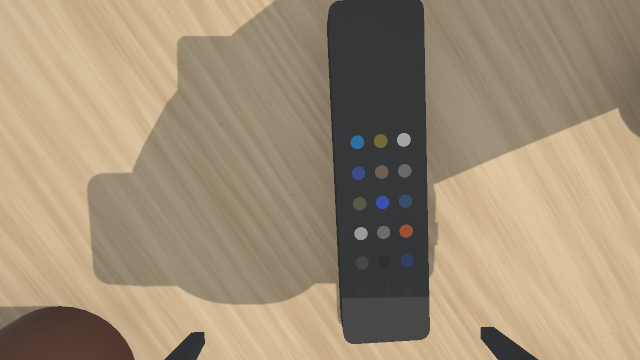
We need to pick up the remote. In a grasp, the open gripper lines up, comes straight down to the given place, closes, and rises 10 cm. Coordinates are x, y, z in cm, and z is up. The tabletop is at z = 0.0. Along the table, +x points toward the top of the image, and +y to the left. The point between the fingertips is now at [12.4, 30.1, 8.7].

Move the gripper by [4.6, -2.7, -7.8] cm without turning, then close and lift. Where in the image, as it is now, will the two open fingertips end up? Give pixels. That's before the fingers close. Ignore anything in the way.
[296, 177] and [466, 176]

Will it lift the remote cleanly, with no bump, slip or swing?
Yes
